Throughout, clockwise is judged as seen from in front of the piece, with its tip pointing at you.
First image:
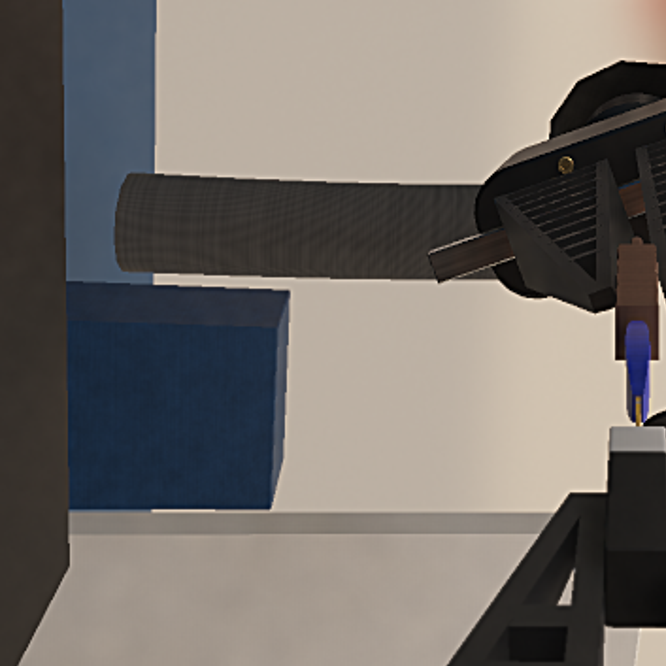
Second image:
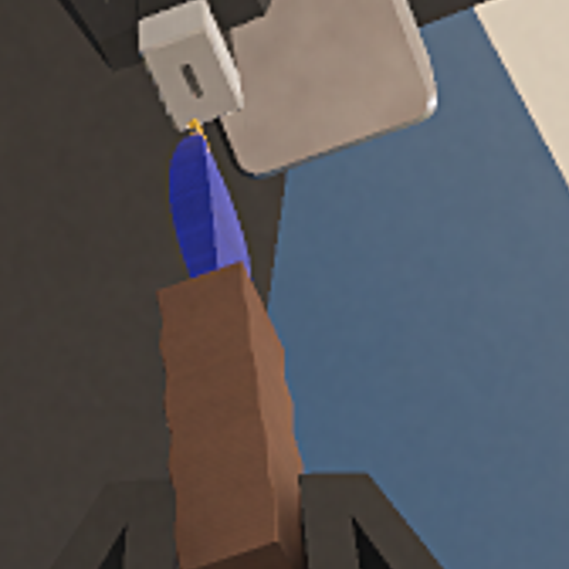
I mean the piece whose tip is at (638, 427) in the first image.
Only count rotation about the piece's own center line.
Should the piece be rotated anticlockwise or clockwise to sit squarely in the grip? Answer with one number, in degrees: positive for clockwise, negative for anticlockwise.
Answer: -19
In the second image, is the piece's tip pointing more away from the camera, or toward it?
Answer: Away
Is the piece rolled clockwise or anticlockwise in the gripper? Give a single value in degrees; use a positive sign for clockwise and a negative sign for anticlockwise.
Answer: 19
